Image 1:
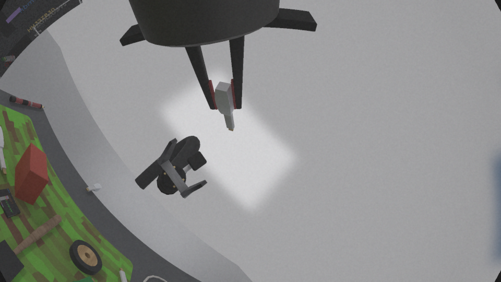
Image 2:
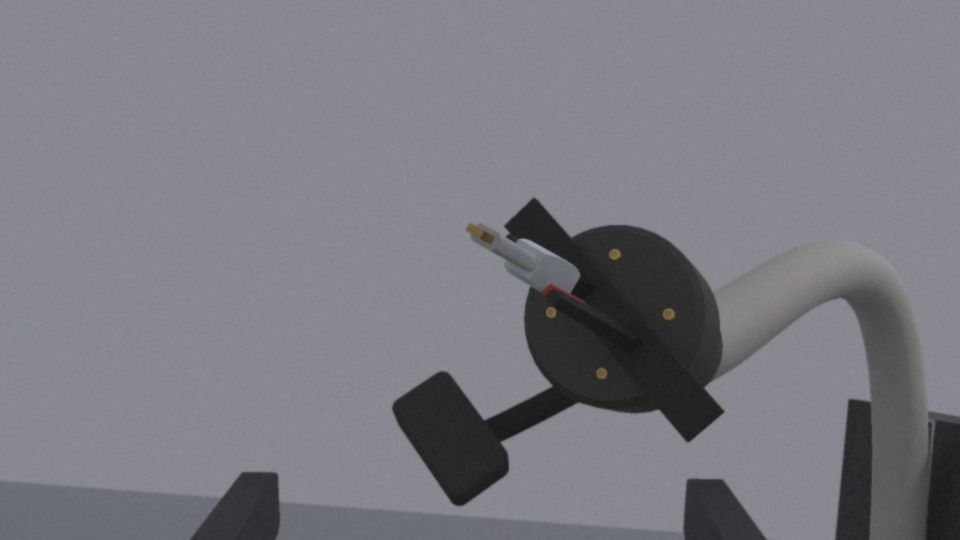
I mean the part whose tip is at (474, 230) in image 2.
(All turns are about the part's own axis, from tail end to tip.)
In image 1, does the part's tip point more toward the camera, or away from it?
away
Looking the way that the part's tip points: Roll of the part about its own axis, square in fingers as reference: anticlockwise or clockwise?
clockwise
